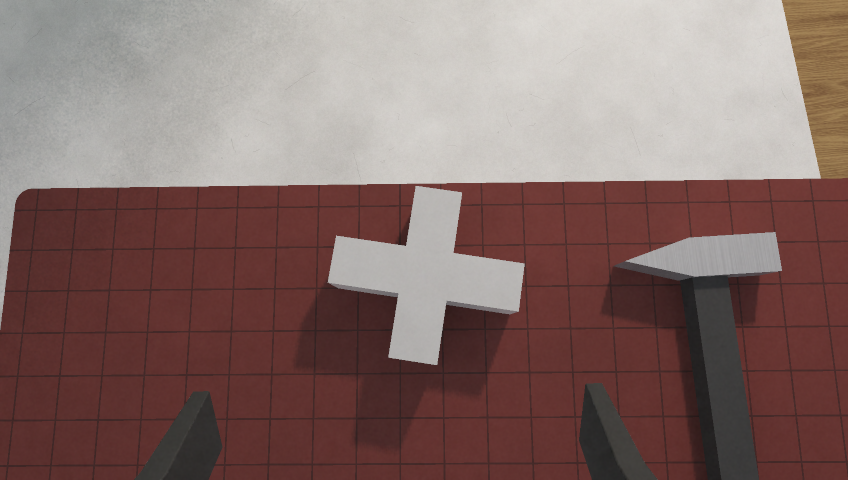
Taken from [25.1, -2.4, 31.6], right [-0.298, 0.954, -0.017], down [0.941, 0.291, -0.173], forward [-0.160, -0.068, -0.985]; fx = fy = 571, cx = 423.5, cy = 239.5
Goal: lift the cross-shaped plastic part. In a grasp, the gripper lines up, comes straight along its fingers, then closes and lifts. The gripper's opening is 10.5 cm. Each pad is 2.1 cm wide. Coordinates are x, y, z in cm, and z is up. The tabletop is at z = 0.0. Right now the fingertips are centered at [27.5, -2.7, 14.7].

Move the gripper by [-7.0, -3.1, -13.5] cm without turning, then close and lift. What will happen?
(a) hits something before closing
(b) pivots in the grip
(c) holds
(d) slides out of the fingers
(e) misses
a
